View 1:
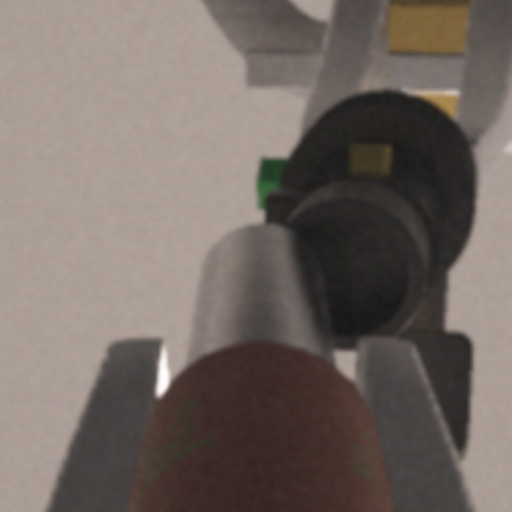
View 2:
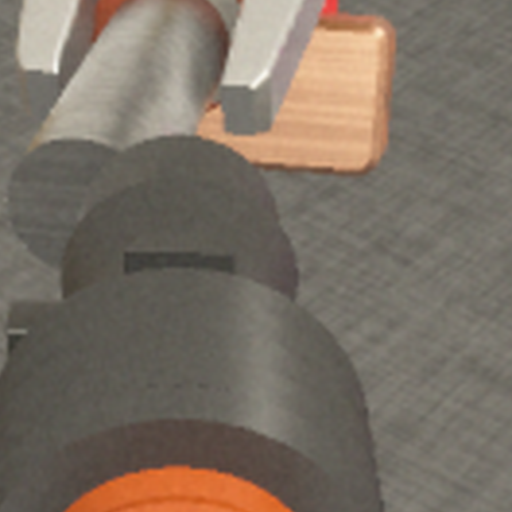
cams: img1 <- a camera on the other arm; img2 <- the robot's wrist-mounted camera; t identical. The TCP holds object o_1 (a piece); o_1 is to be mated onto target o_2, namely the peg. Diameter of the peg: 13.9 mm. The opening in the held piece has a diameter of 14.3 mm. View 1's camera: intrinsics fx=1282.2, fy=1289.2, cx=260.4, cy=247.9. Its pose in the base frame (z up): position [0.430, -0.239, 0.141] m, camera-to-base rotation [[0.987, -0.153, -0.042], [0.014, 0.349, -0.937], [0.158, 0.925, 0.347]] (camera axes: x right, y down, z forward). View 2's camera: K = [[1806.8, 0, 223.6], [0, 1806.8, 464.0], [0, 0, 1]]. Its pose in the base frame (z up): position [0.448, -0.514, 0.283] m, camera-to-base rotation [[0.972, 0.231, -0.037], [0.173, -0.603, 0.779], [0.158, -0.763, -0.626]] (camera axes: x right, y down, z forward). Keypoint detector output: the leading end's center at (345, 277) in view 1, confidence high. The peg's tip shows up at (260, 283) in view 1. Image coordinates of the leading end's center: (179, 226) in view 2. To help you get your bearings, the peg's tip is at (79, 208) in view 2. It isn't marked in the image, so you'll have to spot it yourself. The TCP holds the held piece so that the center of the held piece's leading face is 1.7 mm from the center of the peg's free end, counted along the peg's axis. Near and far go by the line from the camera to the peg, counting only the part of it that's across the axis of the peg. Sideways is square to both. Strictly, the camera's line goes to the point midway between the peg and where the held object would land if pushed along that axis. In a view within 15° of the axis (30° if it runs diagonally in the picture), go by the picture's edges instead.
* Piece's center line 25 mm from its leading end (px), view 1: (367, 224)
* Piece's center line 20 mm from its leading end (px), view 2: (179, 331)
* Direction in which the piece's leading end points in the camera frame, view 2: [-0.02, -0.54, 0.84]
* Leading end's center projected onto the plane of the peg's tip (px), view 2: (182, 219)
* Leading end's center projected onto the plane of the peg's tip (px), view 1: (346, 281)

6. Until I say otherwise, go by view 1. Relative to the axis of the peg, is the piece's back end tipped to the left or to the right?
Right

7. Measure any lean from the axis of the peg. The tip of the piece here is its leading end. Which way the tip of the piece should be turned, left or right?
It should be turned to the right.

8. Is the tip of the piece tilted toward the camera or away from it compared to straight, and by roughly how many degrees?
Toward the camera, 2°

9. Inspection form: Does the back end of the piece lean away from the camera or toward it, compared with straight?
The back end leans 2° away from the camera.

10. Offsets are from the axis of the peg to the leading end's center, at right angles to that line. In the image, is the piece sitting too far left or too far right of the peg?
Right
